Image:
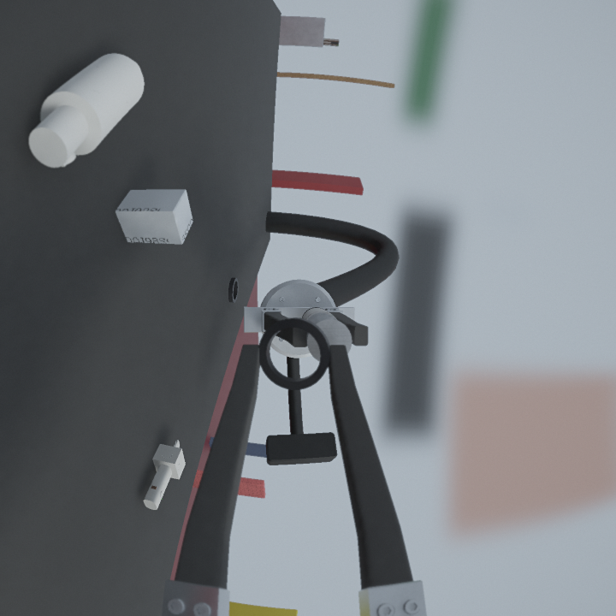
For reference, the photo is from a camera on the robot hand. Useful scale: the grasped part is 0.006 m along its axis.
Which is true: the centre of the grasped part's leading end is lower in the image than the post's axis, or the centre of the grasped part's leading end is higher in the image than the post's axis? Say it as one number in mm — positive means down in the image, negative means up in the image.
3.2
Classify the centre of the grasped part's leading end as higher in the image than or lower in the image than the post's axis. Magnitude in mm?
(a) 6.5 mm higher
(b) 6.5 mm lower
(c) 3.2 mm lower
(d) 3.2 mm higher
c
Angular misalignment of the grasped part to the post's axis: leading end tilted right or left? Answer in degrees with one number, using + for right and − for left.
12.1
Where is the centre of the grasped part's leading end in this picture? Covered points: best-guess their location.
(295, 352)
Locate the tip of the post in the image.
(329, 341)
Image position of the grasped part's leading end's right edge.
(330, 353)
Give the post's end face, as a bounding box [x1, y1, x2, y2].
[307, 319, 351, 363]
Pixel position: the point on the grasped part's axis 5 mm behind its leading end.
(293, 354)
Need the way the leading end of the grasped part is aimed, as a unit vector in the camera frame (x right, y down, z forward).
[0.18, -0.04, 0.98]
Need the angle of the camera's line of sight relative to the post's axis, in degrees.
9.8
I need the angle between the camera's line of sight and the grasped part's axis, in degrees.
15.9
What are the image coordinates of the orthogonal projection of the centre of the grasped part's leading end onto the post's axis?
(332, 346)
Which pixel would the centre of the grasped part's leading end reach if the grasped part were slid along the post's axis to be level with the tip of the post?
(295, 347)
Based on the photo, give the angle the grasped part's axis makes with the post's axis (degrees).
12.1
